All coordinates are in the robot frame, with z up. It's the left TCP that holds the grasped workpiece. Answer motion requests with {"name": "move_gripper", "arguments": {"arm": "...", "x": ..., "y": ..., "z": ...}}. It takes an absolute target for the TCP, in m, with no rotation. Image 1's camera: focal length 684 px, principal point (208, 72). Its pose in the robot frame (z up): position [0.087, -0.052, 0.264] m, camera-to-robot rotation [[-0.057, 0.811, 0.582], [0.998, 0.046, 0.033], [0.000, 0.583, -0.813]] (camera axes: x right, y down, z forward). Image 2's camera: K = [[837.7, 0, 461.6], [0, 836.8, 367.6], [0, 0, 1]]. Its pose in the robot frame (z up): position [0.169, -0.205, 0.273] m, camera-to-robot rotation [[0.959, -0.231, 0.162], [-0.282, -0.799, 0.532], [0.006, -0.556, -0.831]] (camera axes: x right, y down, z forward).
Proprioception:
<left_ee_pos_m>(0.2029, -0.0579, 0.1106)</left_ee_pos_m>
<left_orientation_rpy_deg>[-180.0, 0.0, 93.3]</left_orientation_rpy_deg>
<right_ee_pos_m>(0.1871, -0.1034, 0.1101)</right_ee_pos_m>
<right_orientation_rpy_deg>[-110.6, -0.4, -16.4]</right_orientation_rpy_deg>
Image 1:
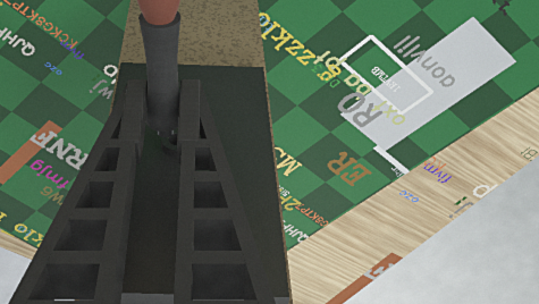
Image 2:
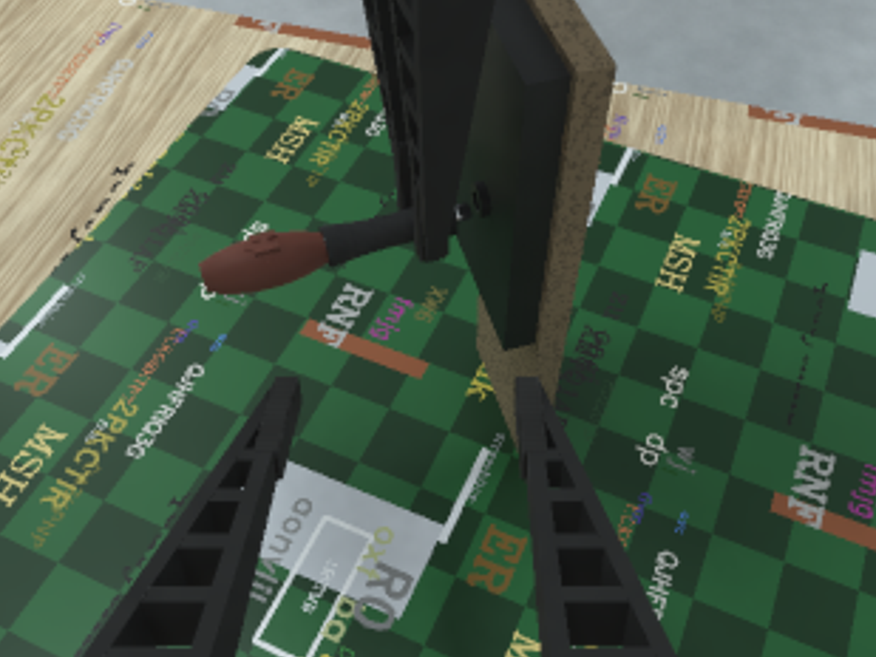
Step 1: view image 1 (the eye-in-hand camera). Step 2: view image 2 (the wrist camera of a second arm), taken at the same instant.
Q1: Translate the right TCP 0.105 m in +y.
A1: {"name": "move_gripper", "arguments": {"arm": "right", "x": 0.1871, "y": 0.0016, "z": 0.1101}}

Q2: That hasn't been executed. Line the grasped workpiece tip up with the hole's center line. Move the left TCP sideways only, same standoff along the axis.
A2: {"name": "move_gripper", "arguments": {"arm": "left", "x": 0.2028, "y": -0.0544, "z": 0.1099}}
